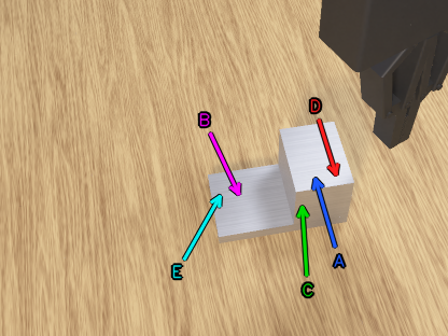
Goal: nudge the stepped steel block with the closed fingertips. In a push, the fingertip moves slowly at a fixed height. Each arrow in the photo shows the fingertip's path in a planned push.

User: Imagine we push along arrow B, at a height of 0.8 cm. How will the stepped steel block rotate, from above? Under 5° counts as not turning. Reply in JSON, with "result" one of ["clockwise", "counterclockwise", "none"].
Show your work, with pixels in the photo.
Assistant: The push goes from (210, 133) to (238, 193).
In the photo, it goes mostly down.
The center of mass is at (300, 181). Projected to the push's height, it's at (300, 192).
The push's line passes left of the center of mass.
Pushing down, left of the center of mass, turns it counterclockwise.
Answer: {"result": "counterclockwise"}
